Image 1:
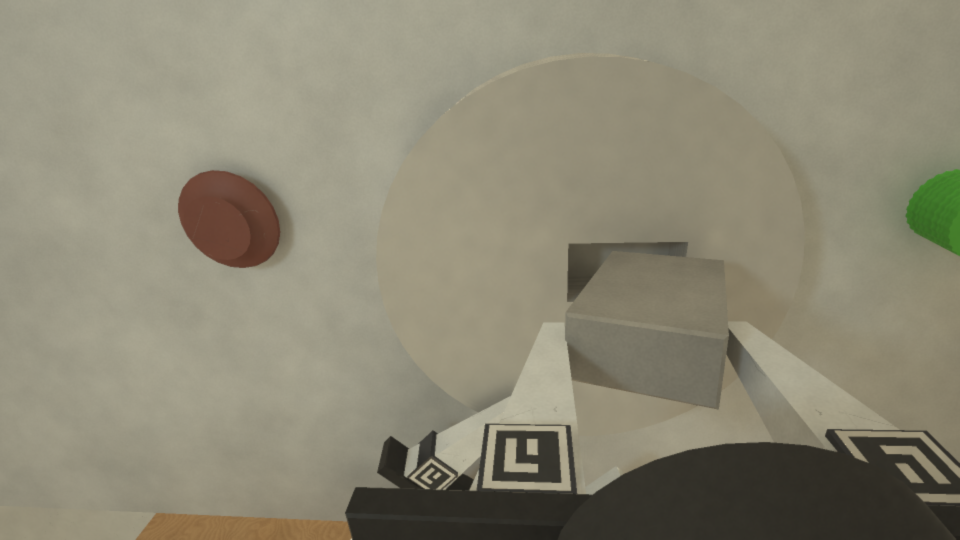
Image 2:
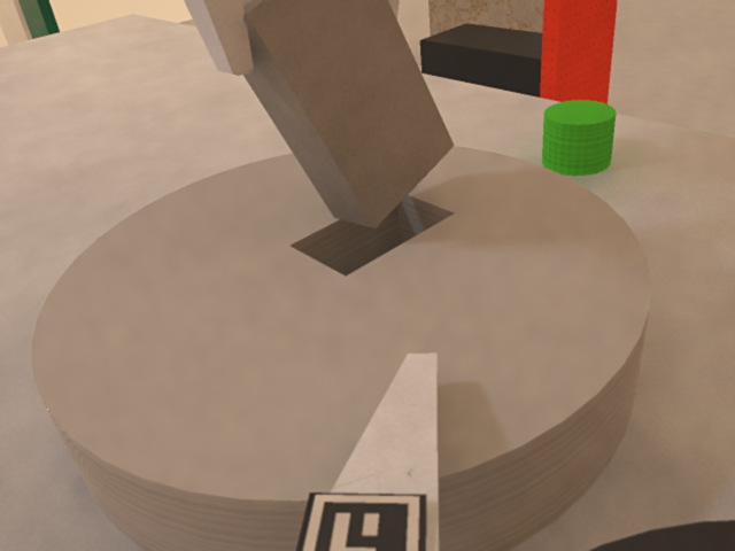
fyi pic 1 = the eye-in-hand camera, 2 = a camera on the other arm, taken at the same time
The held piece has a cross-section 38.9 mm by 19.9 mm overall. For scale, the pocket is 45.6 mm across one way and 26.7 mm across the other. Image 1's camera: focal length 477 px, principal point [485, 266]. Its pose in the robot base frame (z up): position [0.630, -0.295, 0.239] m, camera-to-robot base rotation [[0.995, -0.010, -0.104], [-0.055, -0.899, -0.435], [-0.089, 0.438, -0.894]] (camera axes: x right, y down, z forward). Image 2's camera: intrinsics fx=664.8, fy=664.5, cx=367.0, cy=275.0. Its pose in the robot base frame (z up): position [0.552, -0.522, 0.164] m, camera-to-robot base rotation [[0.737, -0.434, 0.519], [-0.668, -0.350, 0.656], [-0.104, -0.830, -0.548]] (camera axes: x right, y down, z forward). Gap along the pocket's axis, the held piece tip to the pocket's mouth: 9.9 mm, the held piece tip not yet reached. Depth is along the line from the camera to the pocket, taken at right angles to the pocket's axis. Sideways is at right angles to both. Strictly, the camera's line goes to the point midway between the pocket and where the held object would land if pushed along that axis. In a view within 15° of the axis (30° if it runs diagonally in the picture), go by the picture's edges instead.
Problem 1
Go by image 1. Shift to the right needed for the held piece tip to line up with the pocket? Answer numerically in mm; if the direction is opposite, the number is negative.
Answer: -12.1

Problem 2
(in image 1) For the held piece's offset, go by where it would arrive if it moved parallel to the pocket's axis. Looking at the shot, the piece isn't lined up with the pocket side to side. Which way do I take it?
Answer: Left

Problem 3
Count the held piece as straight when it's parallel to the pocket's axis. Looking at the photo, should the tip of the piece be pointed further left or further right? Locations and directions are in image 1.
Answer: It should be pointed further left.

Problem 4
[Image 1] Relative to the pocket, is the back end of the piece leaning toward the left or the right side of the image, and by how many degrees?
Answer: Toward the left side, 13 degrees

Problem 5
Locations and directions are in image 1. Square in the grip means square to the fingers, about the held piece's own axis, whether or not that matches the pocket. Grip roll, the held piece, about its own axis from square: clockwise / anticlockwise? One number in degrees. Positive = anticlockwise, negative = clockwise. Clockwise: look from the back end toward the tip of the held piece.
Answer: -2

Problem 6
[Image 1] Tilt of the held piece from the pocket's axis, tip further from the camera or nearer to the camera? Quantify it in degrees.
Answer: 17 degrees further
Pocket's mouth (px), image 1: [625, 273]
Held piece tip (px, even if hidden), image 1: [663, 280]
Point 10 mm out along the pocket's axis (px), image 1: [629, 284]
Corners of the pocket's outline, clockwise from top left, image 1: [568, 243], [688, 241], [679, 301], [567, 302]
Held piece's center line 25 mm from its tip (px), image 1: [656, 302]
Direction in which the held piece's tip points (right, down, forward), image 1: [0.42, -0.27, 0.87]
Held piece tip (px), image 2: [395, 183]
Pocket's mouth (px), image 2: [373, 229]
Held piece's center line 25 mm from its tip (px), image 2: [359, 118]
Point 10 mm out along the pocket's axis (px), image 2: [370, 200]
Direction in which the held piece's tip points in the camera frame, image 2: [0.44, 0.69, 0.58]
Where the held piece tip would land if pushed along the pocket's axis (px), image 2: [397, 211]
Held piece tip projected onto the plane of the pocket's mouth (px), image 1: [657, 268]

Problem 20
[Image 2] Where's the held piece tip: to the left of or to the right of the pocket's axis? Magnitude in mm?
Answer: 8.2 mm right

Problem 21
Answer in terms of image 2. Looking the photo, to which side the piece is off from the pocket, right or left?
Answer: Right
